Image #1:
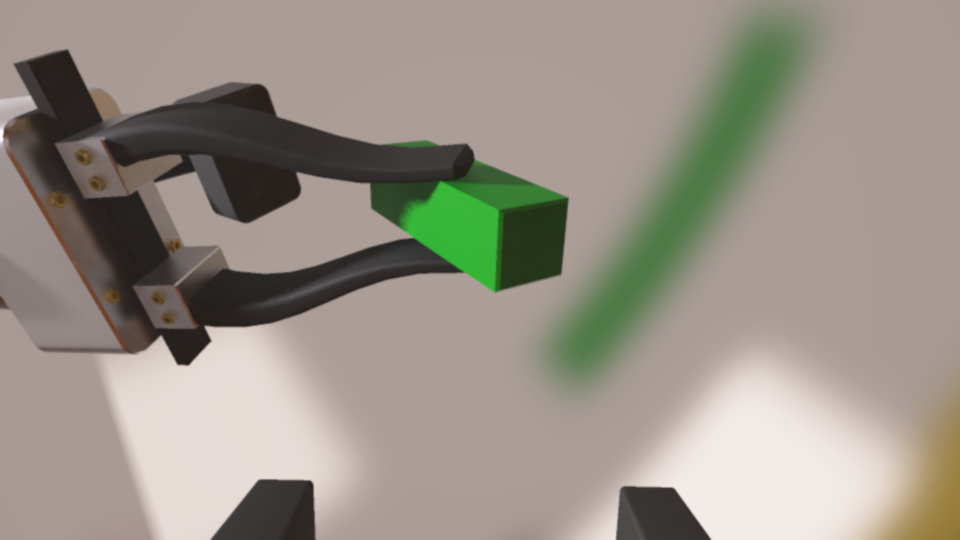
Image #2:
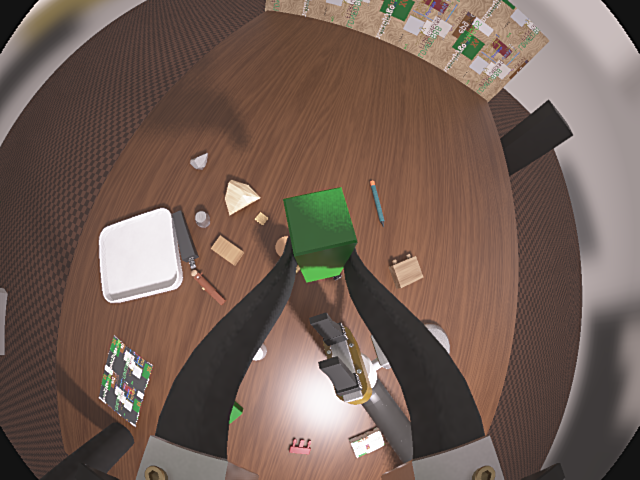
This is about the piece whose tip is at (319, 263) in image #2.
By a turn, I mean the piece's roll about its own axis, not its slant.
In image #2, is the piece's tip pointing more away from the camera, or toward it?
Away

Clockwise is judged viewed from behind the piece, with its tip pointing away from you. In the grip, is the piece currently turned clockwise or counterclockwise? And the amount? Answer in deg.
Counterclockwise, 13 degrees

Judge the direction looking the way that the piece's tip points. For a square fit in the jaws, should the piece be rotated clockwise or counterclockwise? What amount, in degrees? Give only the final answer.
Clockwise, 13 degrees

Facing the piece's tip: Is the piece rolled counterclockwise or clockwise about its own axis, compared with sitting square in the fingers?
Clockwise
